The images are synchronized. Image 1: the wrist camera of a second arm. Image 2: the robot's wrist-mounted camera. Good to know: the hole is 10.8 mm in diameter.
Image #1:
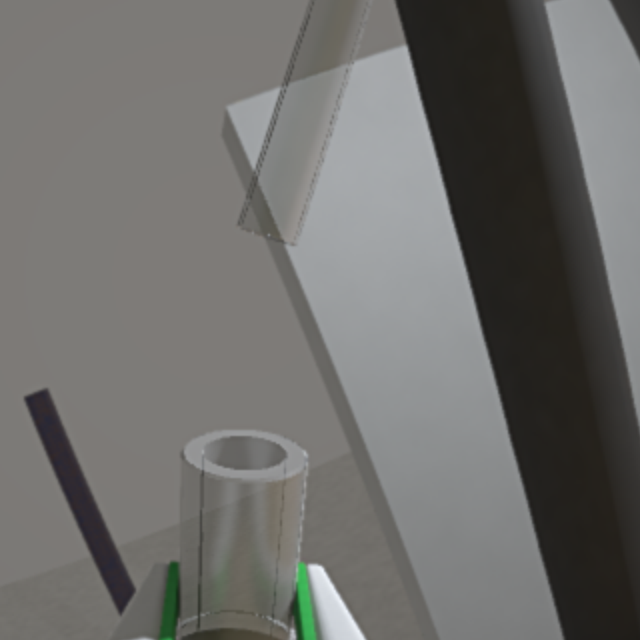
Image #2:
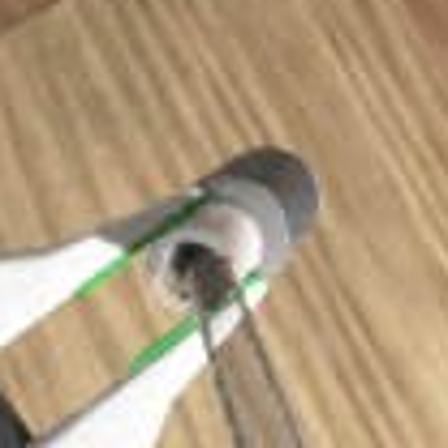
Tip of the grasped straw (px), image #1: (266, 236)
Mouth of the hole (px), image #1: (244, 452)
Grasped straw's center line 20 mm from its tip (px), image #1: (311, 95)
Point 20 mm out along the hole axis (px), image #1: (251, 298)
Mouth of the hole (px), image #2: (189, 271)
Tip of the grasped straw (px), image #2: (210, 278)
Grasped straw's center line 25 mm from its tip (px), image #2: (229, 332)
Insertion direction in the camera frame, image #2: [0.04, -0.25, 0.97]
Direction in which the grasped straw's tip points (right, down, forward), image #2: [-0.24, -0.37, 0.90]
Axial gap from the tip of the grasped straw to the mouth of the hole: 26.5 mm
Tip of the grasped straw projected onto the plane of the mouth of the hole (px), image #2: (237, 250)
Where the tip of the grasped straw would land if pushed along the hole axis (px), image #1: (257, 426)
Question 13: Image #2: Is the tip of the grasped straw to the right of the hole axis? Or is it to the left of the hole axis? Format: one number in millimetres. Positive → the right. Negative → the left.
8.5
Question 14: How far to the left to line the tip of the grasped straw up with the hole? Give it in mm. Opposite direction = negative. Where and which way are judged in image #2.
8.5
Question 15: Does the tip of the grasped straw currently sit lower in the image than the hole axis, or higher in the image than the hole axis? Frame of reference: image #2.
Higher
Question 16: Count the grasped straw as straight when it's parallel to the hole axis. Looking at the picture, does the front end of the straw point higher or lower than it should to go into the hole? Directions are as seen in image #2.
higher
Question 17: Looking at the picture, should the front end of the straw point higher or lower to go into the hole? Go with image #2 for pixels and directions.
lower
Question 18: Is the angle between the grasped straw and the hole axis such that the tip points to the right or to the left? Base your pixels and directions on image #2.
Left
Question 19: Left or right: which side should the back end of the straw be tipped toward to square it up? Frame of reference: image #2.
Left
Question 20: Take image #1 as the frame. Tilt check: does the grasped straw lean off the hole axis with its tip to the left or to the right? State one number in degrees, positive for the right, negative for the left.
-15.3
